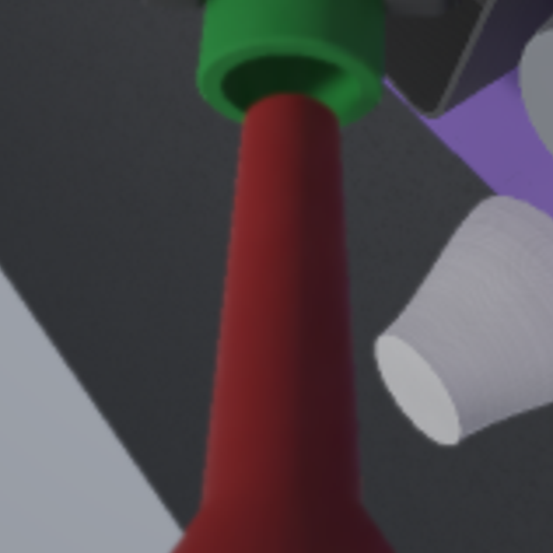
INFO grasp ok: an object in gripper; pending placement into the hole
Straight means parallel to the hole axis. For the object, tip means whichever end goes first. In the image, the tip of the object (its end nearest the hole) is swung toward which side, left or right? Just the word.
left
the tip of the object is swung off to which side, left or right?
left
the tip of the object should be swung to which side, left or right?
right
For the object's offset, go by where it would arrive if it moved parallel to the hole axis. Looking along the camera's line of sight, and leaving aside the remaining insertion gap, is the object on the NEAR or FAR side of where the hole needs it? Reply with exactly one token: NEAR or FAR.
FAR
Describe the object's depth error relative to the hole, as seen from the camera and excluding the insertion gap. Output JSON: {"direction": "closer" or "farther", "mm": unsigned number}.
{"direction": "farther", "mm": 1.5}
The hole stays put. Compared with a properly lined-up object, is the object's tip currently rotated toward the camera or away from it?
The tip is rotated 15° away from the camera.
